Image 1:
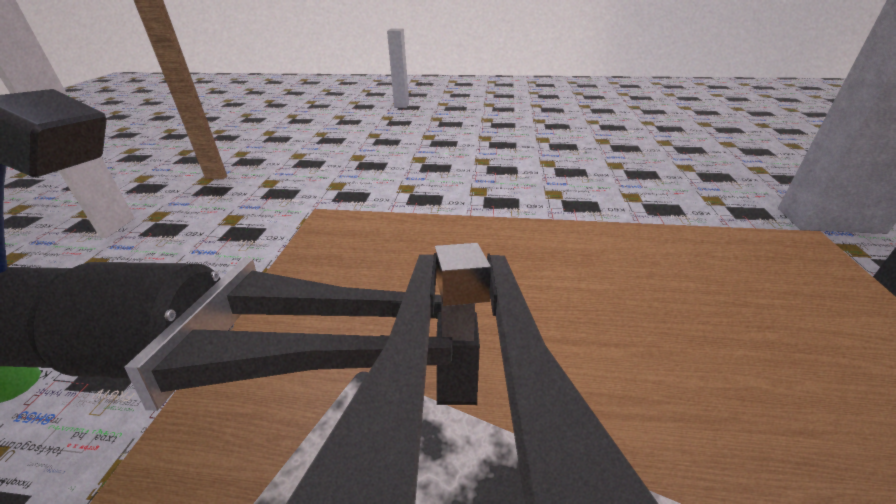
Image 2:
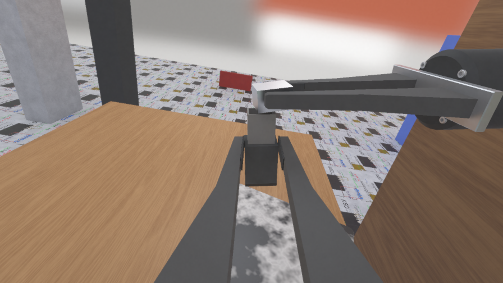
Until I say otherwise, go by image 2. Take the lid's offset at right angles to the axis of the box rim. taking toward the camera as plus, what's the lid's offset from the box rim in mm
-2.1 mm
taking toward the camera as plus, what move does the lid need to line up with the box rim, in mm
+2.1 mm
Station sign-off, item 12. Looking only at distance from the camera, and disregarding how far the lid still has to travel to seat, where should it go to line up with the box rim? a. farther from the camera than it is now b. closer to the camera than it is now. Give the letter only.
b
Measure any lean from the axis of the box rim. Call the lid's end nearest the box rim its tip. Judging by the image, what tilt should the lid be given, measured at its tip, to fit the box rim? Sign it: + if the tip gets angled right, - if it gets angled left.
-3°
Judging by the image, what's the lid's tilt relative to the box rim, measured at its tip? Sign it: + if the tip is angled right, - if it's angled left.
3°
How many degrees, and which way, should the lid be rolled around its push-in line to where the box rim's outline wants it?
9° clockwise.
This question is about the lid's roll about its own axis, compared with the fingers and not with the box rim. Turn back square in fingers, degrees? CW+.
+9°
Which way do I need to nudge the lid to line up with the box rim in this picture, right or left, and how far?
Left, 7.8 mm
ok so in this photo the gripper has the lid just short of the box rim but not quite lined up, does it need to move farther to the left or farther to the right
farther to the left
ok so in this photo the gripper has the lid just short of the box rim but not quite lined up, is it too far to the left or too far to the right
too far to the right
